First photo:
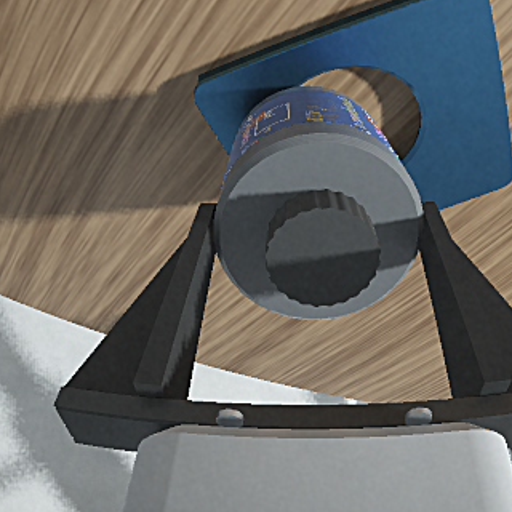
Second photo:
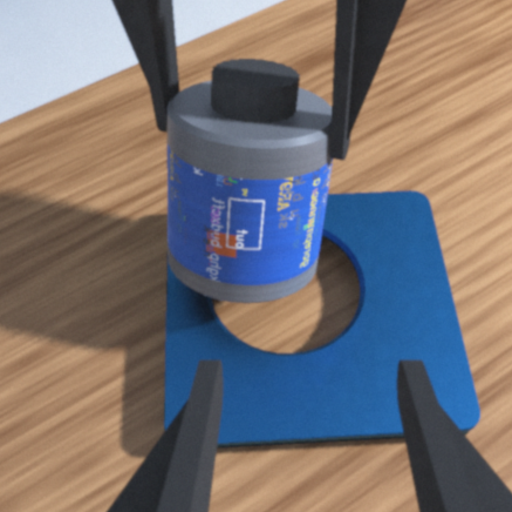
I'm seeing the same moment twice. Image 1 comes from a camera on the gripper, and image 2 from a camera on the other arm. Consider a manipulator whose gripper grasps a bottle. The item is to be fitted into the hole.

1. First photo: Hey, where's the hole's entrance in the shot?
[348, 134]
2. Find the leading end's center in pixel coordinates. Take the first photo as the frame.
[308, 159]
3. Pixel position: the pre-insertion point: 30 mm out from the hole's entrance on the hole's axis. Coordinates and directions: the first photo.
[361, 184]
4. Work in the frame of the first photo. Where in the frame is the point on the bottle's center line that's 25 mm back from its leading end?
[311, 183]
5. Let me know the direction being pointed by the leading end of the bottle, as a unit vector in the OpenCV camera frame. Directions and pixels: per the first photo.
[0.00, -0.31, 0.95]
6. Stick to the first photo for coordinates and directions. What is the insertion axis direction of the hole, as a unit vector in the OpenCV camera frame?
[-0.06, -0.64, 0.76]
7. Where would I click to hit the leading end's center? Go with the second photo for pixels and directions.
[242, 261]
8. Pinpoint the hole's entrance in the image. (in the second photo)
[285, 283]
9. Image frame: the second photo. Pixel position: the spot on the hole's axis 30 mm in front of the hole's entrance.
[288, 242]
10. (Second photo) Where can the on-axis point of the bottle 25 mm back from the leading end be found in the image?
[246, 207]
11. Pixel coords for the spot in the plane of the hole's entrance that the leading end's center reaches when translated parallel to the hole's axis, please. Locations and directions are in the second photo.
[243, 276]
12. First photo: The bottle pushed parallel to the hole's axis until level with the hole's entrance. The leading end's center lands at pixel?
[305, 140]
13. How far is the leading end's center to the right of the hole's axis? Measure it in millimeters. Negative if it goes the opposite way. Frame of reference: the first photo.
-18.3
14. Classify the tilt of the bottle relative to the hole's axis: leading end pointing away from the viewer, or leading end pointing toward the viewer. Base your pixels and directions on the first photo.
away
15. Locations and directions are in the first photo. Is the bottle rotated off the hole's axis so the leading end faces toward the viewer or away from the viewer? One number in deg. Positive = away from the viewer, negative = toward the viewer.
+22
